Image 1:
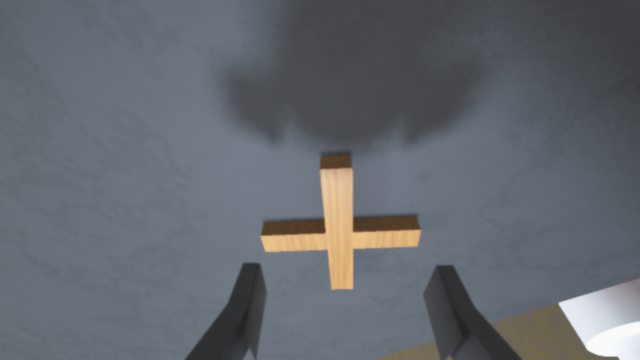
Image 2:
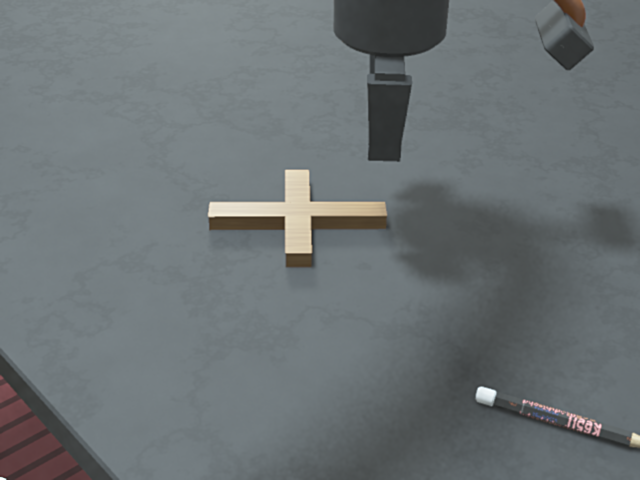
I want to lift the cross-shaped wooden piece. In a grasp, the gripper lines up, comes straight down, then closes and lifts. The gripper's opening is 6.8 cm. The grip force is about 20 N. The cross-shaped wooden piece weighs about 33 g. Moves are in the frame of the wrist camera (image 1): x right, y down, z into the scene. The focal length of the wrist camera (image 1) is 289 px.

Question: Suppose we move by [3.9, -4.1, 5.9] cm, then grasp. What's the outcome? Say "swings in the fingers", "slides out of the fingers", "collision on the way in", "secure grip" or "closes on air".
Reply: collision on the way in

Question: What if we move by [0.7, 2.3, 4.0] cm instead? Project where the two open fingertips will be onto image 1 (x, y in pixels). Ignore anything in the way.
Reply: [291, 295] and [415, 297]

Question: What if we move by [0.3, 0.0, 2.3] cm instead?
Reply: [279, 262] and [417, 263]

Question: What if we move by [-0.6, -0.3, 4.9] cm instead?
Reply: [269, 244] and [386, 246]

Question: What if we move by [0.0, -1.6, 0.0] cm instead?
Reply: [264, 240] and [428, 242]
